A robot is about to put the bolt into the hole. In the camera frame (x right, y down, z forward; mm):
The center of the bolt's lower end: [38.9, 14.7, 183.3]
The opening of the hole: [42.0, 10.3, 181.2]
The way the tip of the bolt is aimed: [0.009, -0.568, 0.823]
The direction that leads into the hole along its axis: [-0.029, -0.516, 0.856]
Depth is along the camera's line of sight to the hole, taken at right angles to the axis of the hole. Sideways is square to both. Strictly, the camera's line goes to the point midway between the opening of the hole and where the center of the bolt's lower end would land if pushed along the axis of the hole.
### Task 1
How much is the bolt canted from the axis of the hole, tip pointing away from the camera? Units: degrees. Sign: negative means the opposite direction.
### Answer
-2
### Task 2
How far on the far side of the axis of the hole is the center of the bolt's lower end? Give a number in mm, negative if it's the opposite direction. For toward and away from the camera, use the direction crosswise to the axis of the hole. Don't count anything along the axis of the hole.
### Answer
3.2
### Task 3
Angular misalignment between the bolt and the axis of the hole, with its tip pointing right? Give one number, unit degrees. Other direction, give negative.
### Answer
3
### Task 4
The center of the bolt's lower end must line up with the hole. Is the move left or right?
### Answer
right
